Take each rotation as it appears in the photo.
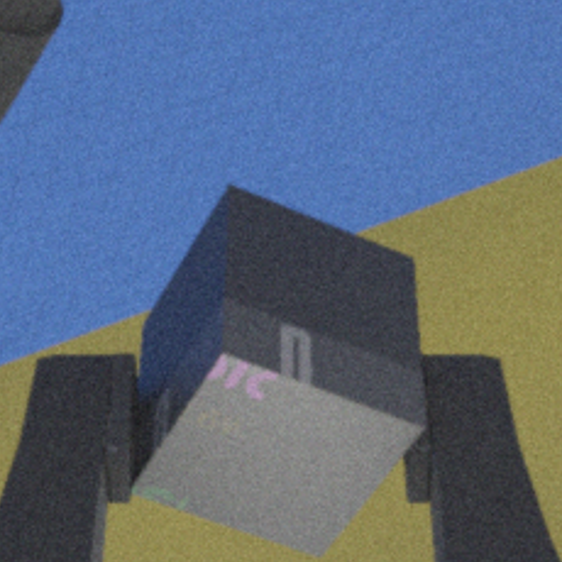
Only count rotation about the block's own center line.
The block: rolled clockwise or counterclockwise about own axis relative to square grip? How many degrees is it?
Clockwise, 27°
